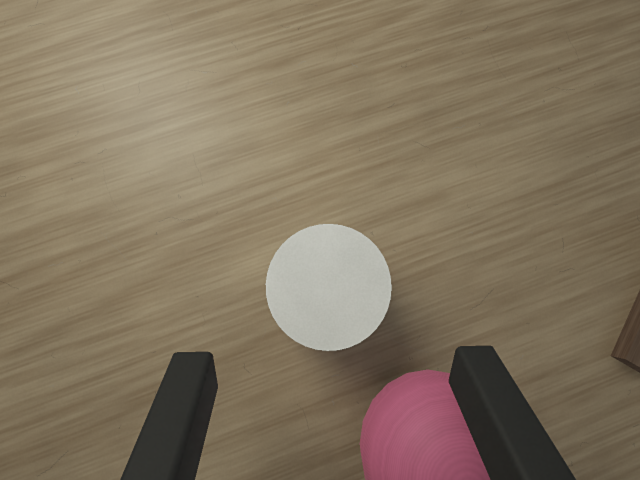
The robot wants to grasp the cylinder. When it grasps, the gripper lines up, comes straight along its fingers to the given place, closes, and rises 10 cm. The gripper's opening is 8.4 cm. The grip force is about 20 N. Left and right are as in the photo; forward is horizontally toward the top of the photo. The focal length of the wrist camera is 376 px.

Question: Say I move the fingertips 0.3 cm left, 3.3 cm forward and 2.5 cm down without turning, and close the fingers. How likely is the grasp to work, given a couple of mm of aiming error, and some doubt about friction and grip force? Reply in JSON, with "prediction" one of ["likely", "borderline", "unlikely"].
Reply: {"prediction": "likely"}
